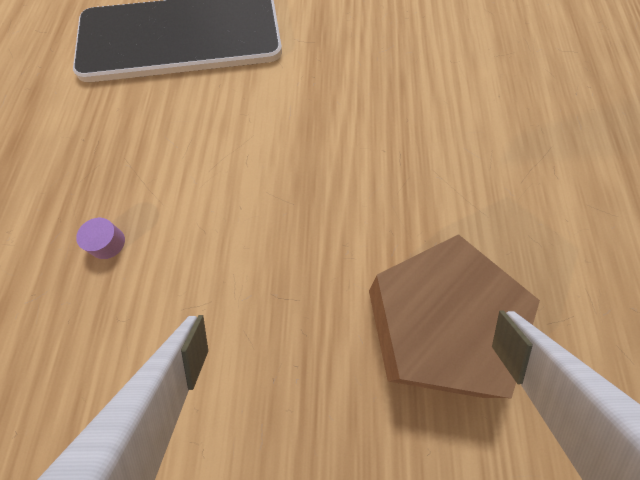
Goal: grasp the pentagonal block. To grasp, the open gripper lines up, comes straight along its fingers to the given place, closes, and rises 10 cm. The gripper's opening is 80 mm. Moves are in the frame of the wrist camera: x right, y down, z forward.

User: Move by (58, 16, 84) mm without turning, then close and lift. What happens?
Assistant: It's held firmly, and lifts cleanly.
